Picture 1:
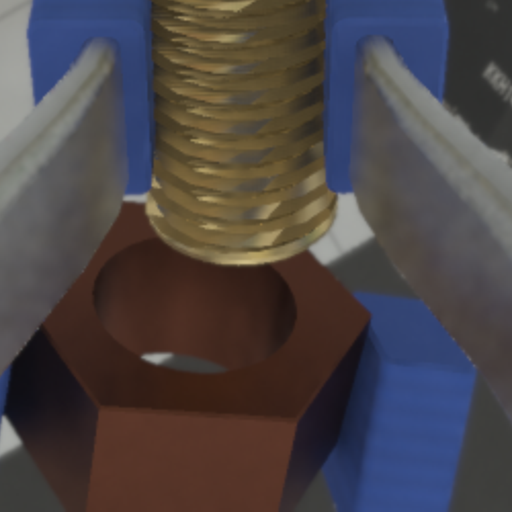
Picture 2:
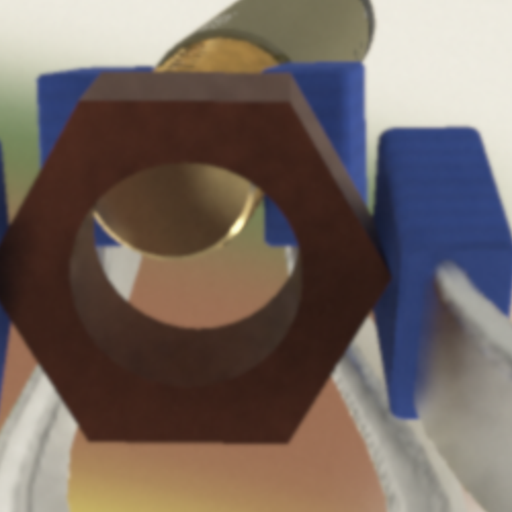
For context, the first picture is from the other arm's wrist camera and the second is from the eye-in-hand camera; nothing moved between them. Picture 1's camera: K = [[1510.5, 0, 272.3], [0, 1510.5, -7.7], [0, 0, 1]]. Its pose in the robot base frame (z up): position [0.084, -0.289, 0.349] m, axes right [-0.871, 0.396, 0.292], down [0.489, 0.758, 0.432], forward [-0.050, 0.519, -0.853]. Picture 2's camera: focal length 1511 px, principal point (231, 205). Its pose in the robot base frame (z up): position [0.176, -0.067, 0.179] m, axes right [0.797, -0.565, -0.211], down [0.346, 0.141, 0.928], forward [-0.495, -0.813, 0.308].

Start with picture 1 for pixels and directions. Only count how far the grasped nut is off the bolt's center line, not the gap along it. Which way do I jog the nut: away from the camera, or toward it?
away

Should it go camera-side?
No.

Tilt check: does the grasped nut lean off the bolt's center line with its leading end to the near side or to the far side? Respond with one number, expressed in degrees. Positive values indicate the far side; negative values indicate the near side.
-2

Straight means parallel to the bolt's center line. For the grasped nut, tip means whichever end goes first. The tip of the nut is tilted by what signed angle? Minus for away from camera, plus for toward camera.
+2°

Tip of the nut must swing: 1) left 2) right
1

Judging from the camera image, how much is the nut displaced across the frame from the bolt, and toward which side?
5.1 mm toward the left

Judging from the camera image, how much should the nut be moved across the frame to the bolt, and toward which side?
5.1 mm toward the right
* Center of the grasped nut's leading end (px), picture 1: (195, 299)
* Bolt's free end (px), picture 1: (243, 210)
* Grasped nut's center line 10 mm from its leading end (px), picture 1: (183, 373)
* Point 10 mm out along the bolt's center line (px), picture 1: (245, 289)
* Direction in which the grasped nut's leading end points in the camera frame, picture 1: [0.15, -0.87, -0.47]
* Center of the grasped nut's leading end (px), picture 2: (197, 229)
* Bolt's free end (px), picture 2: (166, 175)
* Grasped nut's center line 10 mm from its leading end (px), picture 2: (190, 256)
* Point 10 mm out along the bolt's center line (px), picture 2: (142, 200)
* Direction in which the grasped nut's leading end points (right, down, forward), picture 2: [0.04, -0.24, 0.97]
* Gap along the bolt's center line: 0.0085 m
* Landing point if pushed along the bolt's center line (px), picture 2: (214, 207)
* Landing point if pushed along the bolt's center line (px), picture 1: (192, 231)

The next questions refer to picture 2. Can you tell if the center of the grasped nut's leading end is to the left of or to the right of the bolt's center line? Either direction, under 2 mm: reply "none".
Right

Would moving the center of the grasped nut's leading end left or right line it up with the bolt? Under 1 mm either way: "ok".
Left
